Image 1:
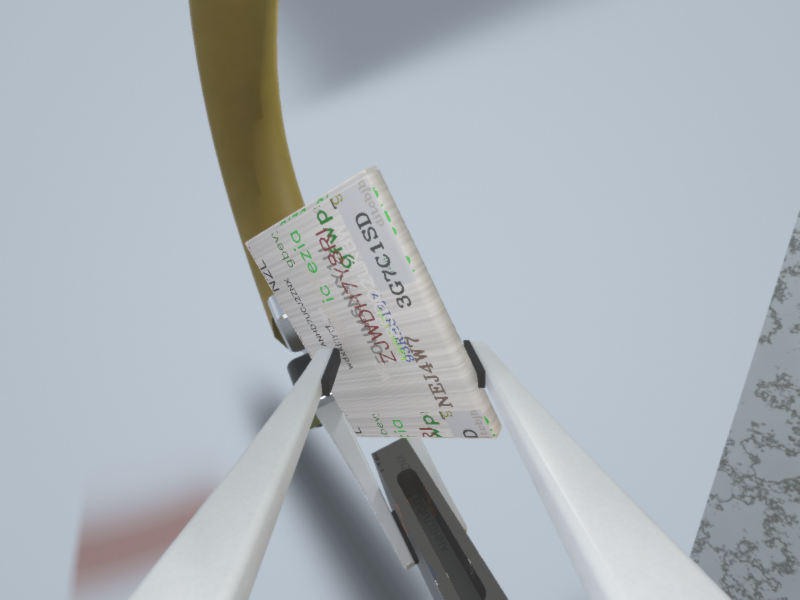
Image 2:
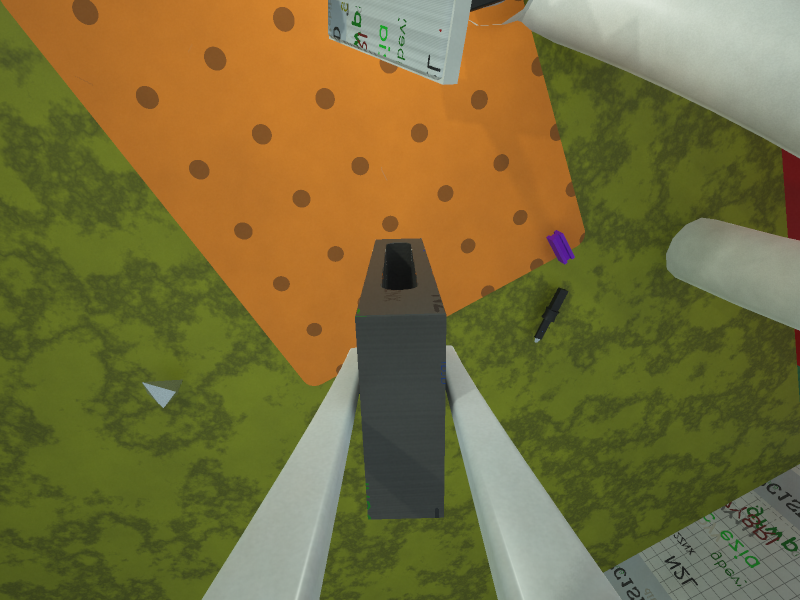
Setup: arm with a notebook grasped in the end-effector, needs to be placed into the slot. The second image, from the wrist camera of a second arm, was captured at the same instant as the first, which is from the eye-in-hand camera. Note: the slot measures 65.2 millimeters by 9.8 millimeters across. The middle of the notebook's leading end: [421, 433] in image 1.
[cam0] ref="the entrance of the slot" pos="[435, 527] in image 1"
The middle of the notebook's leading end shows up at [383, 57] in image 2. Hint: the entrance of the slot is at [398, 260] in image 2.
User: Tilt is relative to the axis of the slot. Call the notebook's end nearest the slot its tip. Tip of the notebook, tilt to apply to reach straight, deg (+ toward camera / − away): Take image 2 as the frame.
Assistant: 21°

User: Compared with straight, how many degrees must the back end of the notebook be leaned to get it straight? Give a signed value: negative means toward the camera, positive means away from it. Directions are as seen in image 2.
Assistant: +21°

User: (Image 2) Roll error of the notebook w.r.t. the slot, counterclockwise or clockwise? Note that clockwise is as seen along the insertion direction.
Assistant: counterclockwise

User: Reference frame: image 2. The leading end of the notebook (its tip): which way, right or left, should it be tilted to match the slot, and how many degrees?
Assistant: Right, 7°

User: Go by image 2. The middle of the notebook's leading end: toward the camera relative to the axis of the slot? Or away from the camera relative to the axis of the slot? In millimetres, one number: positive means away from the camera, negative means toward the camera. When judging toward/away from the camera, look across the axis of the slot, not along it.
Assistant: 3.9

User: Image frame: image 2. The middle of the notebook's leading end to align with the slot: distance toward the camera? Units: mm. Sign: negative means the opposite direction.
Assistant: 3.9

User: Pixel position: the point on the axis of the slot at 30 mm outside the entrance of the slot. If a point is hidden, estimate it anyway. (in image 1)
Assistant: [423, 484]

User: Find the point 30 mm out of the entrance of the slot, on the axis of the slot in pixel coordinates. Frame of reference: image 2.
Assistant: [396, 167]

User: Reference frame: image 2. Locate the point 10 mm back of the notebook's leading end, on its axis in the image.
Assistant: [386, 17]

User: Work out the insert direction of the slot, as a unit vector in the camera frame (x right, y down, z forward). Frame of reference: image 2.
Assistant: [0.02, 0.95, 0.32]

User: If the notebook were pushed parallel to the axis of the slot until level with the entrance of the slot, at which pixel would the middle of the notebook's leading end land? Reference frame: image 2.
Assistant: [389, 258]

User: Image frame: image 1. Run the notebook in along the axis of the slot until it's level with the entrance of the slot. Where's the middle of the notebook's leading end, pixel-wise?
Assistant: [446, 531]
